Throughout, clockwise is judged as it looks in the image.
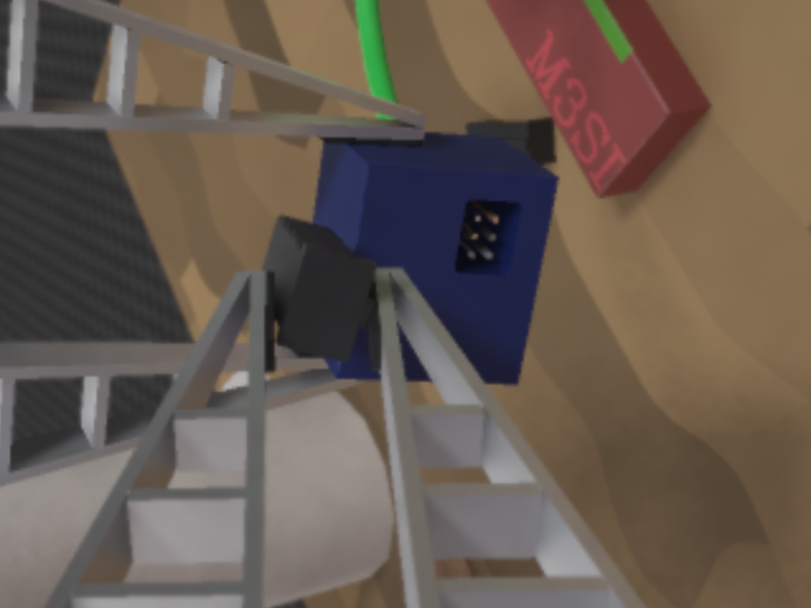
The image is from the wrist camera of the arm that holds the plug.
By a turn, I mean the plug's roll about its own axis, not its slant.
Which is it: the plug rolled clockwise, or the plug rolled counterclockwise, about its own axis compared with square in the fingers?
clockwise
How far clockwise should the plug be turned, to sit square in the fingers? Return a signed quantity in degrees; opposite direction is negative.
-17.2
